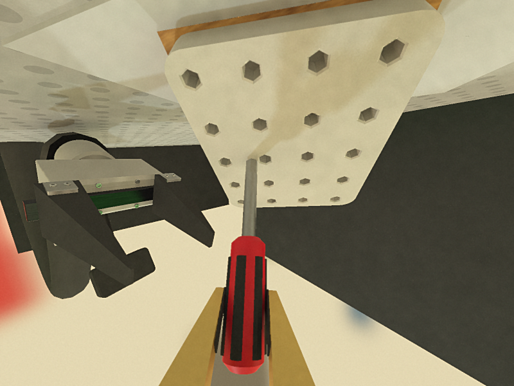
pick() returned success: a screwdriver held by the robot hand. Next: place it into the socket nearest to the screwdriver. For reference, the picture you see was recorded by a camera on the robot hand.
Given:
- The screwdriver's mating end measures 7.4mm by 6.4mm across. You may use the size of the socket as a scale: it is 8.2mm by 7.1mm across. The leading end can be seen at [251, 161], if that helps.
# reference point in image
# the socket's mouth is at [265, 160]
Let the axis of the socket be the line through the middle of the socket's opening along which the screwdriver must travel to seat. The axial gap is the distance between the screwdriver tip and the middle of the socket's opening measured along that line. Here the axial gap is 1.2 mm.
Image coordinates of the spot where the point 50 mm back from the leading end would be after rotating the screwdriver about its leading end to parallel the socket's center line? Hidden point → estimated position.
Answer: [246, 238]

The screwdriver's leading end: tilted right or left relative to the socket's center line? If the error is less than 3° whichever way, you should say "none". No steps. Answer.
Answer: none

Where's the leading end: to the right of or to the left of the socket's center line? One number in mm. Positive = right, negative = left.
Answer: -8.3

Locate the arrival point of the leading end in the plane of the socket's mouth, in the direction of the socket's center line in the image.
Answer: [251, 159]

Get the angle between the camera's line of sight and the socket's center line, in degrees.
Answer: 49°

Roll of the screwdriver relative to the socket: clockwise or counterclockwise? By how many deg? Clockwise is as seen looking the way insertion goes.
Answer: Unclear from this view: probably between 4° clockwise and 26° counterclockwise. A closer look or another angle would help.

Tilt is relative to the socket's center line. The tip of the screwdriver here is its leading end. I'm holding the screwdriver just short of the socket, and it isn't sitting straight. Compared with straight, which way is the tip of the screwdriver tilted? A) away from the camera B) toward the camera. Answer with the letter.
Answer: B

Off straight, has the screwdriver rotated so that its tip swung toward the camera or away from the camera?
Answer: Toward the camera

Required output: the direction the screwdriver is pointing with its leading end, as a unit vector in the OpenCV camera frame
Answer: [0.03, -0.91, 0.42]
